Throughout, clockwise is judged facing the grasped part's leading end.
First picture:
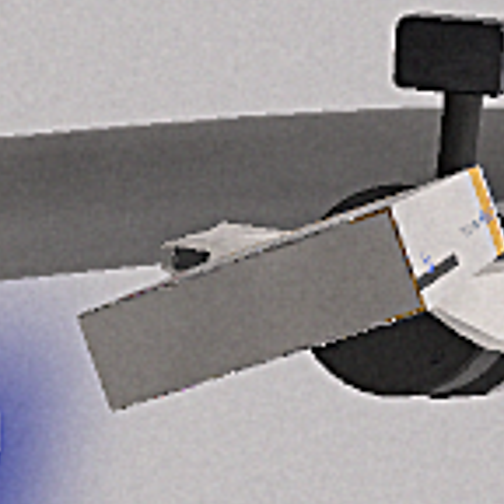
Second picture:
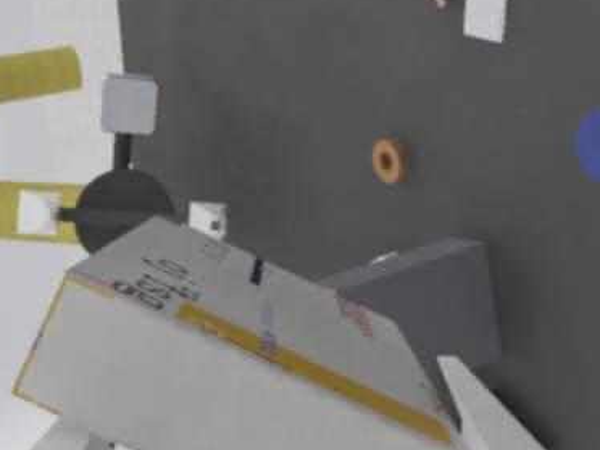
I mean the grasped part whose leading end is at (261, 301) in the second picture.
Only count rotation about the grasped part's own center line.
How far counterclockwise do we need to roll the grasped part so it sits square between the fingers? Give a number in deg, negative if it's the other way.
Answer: -25.9

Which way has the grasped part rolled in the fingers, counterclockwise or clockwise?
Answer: Counterclockwise
